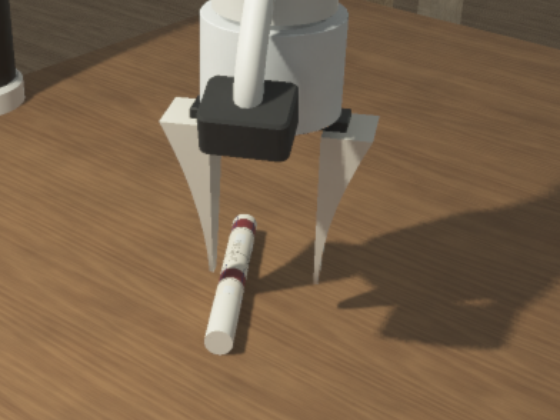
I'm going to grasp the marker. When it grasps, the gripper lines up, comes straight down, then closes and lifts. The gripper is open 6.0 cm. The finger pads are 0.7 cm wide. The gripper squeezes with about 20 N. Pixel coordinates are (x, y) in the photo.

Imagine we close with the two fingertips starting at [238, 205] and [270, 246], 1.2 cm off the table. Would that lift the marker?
No.
